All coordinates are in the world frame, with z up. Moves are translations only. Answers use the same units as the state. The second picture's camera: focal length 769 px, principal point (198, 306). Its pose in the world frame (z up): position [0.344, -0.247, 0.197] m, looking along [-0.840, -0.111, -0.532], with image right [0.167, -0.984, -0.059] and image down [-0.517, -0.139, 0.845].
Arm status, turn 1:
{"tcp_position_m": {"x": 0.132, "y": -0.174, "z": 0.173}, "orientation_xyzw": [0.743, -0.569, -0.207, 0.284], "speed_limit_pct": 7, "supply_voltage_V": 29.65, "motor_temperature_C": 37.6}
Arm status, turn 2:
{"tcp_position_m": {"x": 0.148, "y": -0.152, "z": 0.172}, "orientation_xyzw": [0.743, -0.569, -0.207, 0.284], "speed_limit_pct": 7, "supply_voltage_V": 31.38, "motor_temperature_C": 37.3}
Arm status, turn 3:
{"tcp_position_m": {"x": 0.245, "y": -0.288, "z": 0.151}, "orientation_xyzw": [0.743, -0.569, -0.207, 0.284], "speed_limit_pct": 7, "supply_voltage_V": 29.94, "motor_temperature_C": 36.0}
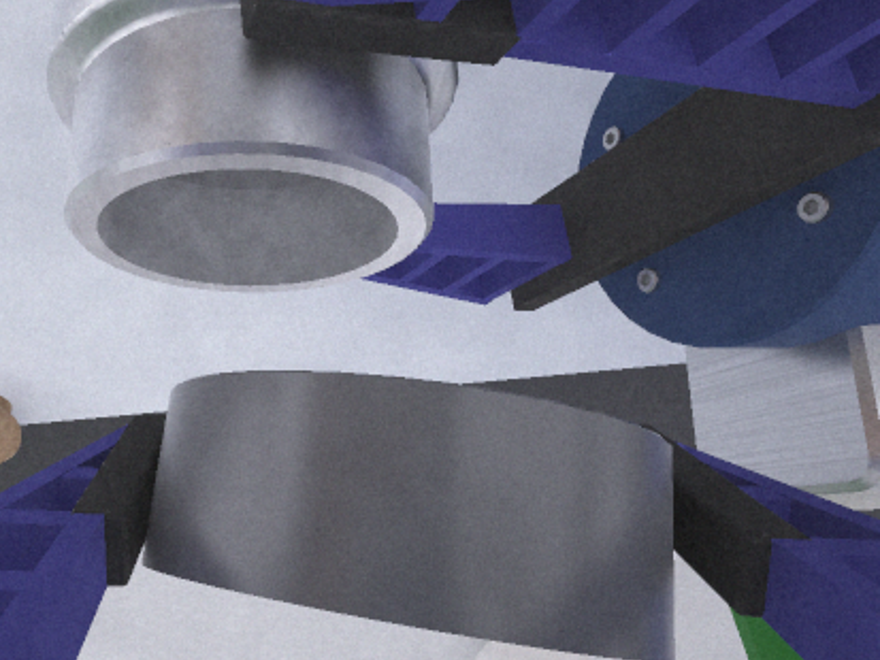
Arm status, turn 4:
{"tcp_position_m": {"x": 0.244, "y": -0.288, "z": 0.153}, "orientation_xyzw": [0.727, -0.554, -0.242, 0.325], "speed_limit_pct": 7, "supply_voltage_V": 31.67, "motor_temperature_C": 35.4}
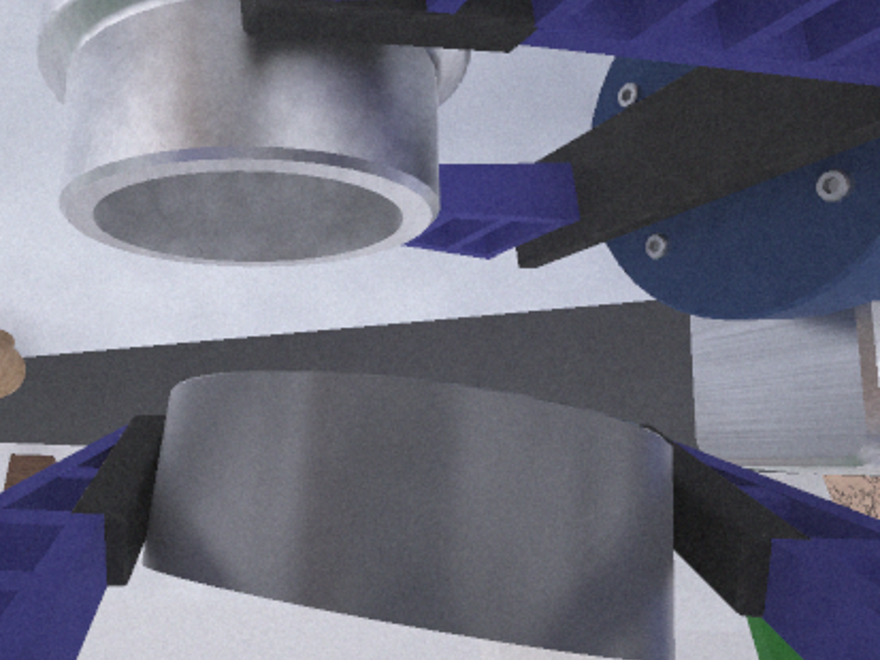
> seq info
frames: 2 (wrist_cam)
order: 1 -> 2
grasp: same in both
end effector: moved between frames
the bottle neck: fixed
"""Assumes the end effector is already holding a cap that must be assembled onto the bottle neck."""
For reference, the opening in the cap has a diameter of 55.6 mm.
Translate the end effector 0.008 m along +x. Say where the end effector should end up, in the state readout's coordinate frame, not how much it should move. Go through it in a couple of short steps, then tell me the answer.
Now at {"x": 0.244, "y": -0.288, "z": 0.153}
Move by {"x": 0.008, "y": 0.000, "z": 0.000}
x: 0.244 + 0.008 = 0.252
y: -0.288 + 0.000 = -0.288
z: 0.153 + 0.000 = 0.153
Final answer: {"x": 0.252, "y": -0.288, "z": 0.153}
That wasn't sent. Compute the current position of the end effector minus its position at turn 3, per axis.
{"x": -0.001, "y": 0.000, "z": 0.002}
